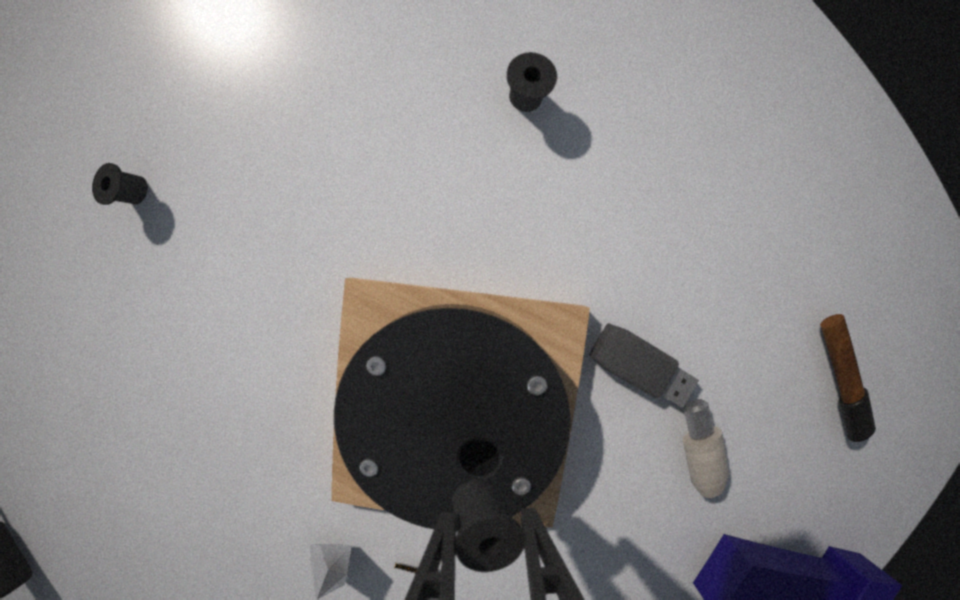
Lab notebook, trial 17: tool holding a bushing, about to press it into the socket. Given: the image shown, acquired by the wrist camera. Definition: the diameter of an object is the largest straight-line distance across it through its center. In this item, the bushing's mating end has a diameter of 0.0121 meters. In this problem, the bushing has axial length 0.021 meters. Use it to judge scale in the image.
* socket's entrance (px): [479, 459]
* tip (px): [474, 499]
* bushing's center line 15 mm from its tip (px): [485, 531]
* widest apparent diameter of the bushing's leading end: 45 px
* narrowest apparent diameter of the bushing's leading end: 36 px
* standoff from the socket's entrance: 25.1 mm
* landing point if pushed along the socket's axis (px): [474, 463]

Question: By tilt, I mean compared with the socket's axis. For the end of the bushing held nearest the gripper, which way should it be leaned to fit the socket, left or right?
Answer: left

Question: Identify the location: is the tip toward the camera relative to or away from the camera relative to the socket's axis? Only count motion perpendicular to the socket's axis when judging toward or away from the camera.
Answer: away

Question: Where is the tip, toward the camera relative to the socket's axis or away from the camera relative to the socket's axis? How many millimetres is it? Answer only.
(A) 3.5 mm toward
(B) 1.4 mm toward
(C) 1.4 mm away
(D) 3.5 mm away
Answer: C

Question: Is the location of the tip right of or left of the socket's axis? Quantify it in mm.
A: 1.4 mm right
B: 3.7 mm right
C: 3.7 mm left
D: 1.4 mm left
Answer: D

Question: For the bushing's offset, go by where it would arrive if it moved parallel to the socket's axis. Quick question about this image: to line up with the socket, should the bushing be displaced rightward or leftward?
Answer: It should be displaced rightward.

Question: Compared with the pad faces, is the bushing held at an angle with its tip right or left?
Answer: left

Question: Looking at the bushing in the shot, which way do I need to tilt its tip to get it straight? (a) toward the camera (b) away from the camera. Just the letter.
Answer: b

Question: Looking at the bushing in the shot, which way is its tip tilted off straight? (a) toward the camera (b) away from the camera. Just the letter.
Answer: a
